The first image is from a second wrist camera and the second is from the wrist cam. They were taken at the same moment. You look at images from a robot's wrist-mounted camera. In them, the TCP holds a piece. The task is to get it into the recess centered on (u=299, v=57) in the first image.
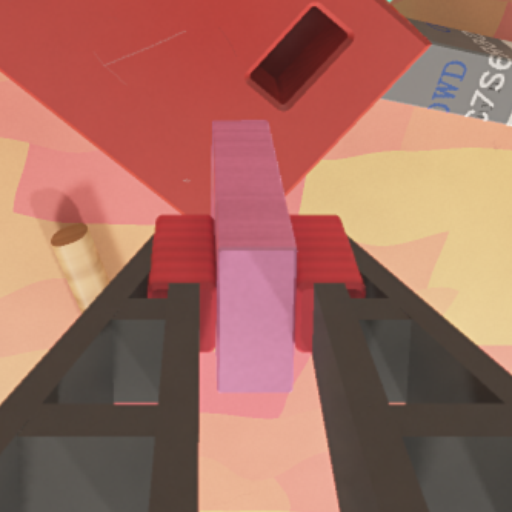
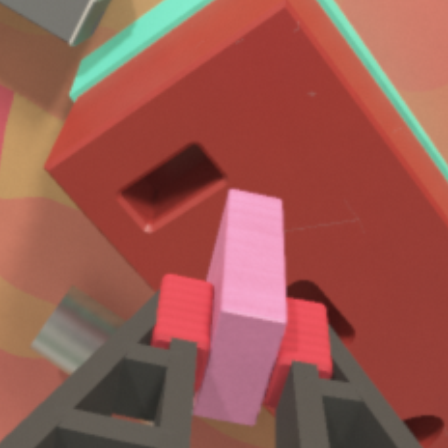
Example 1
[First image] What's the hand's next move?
Twist the piece 41° clockwise, as seen from its back end. Move the piece 14.1 mm to the right and 5.6 mm toward the viewer. Then slide it straight in.
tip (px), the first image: (239,175)
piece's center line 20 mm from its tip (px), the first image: (248,252)
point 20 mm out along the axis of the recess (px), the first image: (315,96)
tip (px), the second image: (243,242)
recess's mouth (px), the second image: (171,188)
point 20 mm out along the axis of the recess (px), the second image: (161,241)
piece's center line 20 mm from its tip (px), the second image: (240,313)
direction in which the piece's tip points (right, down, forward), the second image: [0.00, -0.29, 0.96]
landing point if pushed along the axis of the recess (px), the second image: (246,161)
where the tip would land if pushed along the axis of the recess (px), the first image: (231,102)
